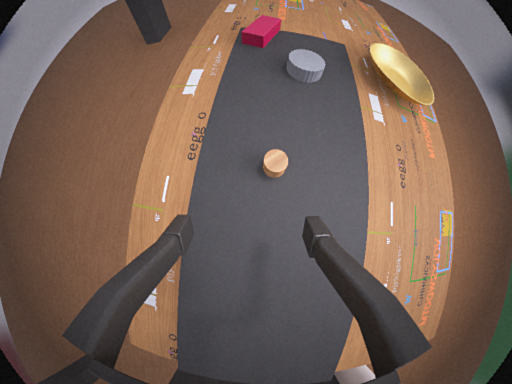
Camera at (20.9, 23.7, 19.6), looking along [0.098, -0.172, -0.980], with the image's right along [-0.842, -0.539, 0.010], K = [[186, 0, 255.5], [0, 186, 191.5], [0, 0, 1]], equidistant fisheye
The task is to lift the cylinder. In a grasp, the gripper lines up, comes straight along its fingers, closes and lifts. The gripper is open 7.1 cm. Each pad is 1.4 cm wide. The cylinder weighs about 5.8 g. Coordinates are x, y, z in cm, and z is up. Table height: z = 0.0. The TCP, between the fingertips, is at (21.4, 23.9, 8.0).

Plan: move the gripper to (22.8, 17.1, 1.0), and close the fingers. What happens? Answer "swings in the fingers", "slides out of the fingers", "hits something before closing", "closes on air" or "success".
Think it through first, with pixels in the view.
Open fingertips: (239, 165) and (305, 166)
Their height above the table: 1.0 cm
Way in: clear.
The fingers overlap it by 1.4 cm from their tips.
Width at the pads: 2.4 cm
Once gripped, the pads press on it head-on.
Weight: about 5.8 g
Center of mass: (275, 163)
The pads can hold that.
Answer: success
